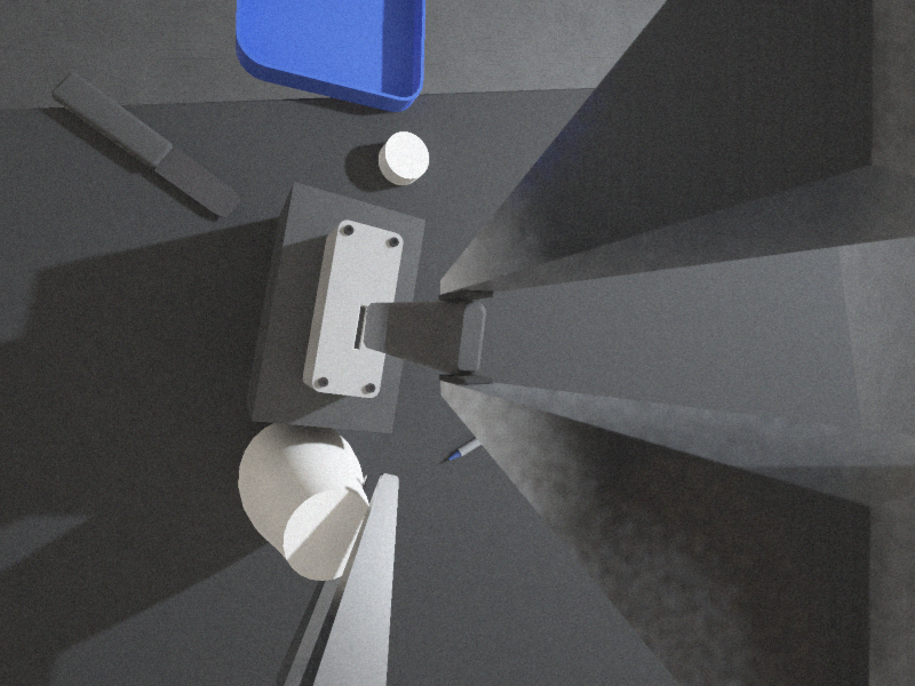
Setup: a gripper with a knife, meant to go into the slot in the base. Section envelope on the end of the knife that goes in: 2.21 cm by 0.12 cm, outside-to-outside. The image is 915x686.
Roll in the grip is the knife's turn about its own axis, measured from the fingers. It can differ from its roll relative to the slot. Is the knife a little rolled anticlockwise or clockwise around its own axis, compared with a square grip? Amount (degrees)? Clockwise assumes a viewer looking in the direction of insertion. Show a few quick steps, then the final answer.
Across its leading end, its midline runs from (363, 341) to (367, 307)
Square in the fingers, that would run from (365, 341) to (365, 307)
So it's rolled about 6° clockwise
Answer: Clockwise, 6°

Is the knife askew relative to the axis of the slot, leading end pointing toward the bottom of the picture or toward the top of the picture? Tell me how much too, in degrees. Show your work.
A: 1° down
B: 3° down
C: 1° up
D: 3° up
Leading end at (365, 324)
50 mm back along its center line: (396, 328)
If it were straight, that would be at (397, 321)
The difference has a component of 7.3 px toward the bottom of the picture
At about 2.43 px/mm, that's 7.3 / 2.43 = 3.0 mm
Its tail end leans asin(3.0 / 50) = 3° that way, so its leading end points toward the top of the picture
Answer: D

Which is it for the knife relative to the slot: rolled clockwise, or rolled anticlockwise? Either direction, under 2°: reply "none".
Anticlockwise

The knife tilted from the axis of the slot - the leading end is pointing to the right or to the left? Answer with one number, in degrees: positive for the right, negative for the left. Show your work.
Leading end at (365, 324)
50 mm back along its center line: (396, 328)
If it were straight, that would be at (397, 321)
The difference has a component of 1.0 px to the left
At about 2.33 px/mm, that's 1.0 / 2.33 = 0.4 mm
Its tail end leans asin(0.4 / 50) = 0° that way
Answer: 0
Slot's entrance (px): (360, 327)
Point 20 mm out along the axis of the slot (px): (369, 326)

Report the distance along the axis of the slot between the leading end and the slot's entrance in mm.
Unclear from nearly end-on: probably 0 to 27 mm. A look from the side would help.
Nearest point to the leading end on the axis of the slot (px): (371, 326)
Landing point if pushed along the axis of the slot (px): (355, 325)
